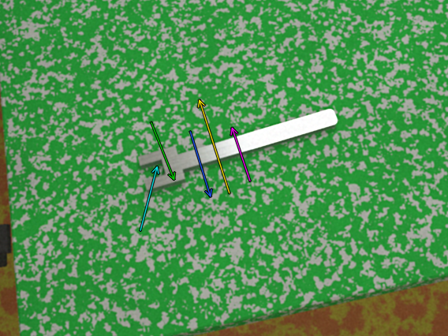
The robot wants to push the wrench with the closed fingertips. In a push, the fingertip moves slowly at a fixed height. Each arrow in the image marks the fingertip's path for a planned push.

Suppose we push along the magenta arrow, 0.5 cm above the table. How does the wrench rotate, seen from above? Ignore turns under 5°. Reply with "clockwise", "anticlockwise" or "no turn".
anticlockwise
